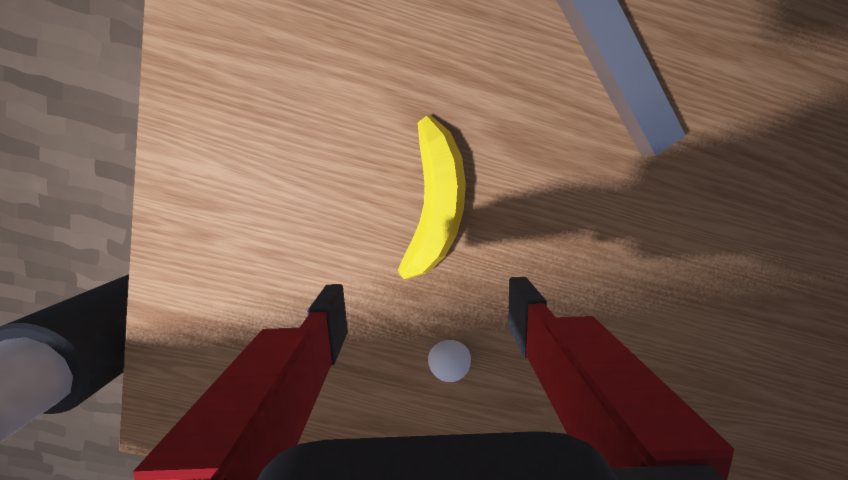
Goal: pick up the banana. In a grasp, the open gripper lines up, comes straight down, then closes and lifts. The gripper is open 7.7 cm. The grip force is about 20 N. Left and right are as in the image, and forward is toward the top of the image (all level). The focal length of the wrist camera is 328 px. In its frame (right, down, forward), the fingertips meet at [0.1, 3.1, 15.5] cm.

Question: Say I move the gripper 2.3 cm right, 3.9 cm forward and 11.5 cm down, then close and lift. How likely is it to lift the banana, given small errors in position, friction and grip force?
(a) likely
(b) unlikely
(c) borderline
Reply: a

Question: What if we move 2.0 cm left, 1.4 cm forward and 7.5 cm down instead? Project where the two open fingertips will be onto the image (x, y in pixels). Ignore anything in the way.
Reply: [339, 240] and [452, 235]

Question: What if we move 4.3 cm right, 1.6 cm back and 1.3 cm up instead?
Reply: [437, 353] and [609, 346]
